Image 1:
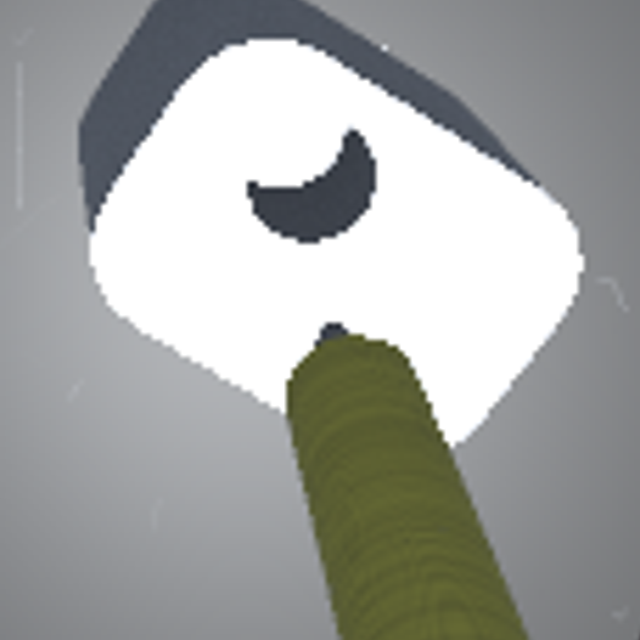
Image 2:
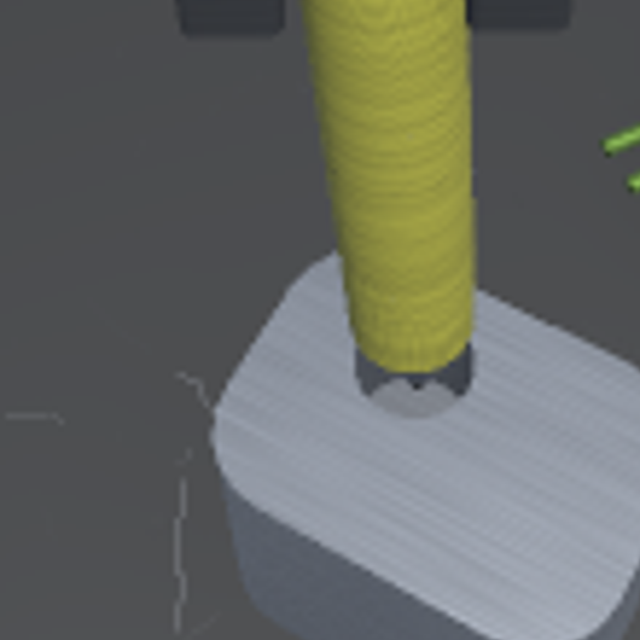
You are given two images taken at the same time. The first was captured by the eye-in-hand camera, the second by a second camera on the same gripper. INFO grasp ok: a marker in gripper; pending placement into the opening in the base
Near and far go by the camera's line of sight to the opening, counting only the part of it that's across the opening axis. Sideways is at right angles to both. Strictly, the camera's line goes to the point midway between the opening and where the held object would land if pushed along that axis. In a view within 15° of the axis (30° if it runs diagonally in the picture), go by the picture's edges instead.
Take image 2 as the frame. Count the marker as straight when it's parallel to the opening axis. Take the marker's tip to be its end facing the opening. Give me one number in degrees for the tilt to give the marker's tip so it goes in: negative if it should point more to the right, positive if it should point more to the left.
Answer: +2.5°

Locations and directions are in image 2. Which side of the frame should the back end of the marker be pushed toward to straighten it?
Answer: Right

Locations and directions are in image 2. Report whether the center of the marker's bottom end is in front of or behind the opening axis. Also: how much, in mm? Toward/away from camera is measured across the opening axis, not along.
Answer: in front, 11.0 mm

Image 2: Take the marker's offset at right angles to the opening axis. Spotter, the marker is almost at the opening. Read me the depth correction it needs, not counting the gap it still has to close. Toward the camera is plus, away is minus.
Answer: -11.0 mm

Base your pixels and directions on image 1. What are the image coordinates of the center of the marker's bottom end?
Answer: [329, 324]

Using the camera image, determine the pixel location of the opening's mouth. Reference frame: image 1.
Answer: [311, 180]

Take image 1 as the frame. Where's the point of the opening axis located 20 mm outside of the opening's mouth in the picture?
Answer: [343, 239]

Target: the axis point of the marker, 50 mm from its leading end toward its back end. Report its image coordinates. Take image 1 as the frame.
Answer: [407, 564]

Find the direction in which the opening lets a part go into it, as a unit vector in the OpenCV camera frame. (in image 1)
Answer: [0.02, -0.36, 0.93]

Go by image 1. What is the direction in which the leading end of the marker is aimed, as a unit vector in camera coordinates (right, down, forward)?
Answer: [0.07, -0.37, 0.93]

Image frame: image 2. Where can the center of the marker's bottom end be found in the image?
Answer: [418, 384]

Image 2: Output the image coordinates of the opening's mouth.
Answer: [414, 361]

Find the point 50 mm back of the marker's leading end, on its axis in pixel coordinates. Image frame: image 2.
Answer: [398, 163]

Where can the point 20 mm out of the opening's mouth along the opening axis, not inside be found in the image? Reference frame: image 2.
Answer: [415, 287]

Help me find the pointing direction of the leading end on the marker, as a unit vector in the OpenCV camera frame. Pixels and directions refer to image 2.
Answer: [0.06, 0.61, 0.79]

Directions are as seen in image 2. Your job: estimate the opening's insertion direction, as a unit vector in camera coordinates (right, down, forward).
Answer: [0.02, 0.62, 0.78]

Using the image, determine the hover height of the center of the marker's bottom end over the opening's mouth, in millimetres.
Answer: 17.2 mm

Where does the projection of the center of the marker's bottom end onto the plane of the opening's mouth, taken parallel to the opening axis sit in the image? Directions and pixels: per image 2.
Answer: [417, 443]

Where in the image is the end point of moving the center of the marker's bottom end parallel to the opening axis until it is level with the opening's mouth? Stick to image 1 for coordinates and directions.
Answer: [304, 268]

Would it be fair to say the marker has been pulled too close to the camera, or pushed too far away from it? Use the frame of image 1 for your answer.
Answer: pushed

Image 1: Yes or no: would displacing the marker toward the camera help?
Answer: Yes
